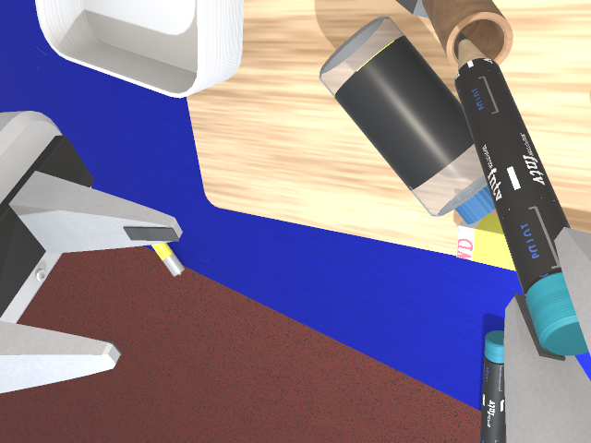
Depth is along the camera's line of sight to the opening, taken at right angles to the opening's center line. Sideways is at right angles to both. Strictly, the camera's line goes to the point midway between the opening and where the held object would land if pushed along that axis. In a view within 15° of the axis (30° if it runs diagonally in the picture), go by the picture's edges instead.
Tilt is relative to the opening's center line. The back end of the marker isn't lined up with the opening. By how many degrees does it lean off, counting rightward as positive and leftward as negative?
-4°
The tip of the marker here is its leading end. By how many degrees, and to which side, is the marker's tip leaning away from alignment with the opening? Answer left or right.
4 degrees, right
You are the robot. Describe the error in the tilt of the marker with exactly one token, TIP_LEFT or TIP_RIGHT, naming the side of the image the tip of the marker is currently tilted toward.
TIP_RIGHT
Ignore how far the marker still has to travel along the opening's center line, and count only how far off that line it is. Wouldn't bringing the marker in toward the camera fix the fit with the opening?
No
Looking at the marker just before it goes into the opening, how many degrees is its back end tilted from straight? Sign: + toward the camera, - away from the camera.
-5°
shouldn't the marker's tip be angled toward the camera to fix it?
no
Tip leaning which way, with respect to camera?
Toward the camera.
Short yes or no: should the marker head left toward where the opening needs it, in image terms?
No
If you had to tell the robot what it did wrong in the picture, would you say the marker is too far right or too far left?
I'd say it's too far left.
